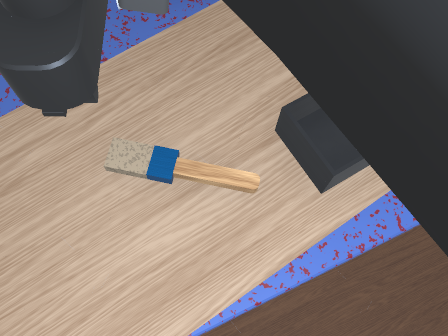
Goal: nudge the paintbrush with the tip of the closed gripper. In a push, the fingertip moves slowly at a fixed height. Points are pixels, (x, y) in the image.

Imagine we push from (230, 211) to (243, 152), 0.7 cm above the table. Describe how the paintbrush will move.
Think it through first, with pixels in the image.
In the image, it goes mostly up.
The center of mass is at (174, 167).
The push's line passes right of the center of mass.
Pushing up, right of the center of mass, turns it counterclockwise.
Answer: It slides, and turns counterclockwise by about 25° (seen from above).
